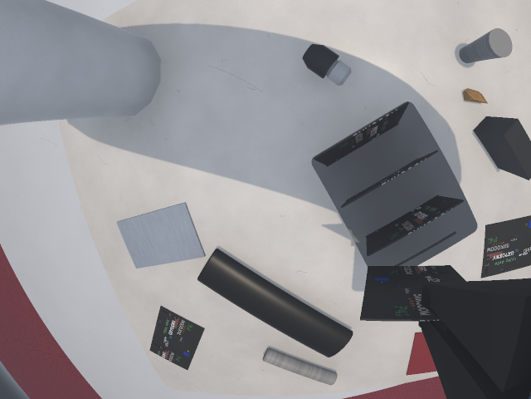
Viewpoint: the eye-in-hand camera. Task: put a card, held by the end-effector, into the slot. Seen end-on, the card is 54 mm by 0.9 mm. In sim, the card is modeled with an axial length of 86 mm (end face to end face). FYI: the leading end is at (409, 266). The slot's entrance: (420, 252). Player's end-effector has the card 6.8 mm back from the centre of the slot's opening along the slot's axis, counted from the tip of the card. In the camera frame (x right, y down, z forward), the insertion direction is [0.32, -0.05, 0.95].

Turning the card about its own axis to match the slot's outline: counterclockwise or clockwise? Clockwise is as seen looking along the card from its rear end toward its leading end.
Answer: counterclockwise

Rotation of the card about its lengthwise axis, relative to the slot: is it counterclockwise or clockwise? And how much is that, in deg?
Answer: clockwise, 28 degrees

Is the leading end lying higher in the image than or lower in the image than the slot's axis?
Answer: lower

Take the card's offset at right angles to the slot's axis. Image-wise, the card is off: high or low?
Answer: Low

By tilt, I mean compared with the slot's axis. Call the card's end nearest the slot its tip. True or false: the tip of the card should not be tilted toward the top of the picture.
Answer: False

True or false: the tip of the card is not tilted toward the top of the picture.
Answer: True

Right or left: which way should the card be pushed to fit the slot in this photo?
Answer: It should be pushed to the right.

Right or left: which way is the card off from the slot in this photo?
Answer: It's off to the left.

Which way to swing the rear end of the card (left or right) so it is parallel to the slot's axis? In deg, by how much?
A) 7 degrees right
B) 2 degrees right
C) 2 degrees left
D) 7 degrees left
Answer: B
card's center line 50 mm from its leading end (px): (420, 290)
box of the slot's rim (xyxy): [384, 231, 455, 273]
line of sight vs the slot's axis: 17 degrees
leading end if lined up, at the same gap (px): (422, 255)
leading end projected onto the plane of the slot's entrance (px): (408, 263)
